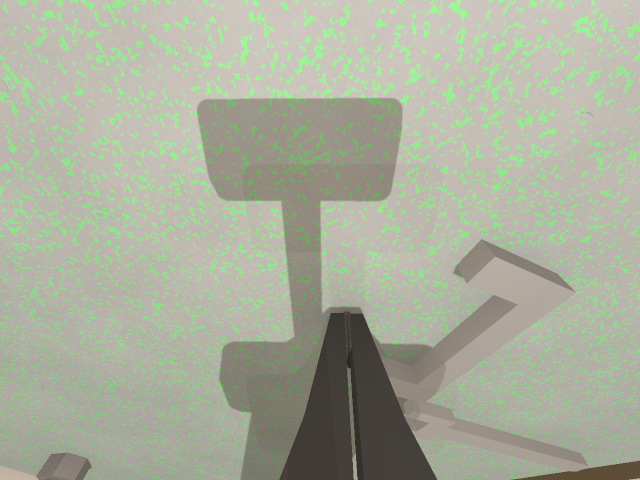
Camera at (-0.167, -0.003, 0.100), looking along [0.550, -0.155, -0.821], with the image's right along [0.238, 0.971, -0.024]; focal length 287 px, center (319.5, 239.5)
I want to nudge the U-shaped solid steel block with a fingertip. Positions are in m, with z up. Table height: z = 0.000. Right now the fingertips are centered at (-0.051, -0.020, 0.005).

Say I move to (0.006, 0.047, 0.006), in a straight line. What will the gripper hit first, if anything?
The U-shaped solid steel block
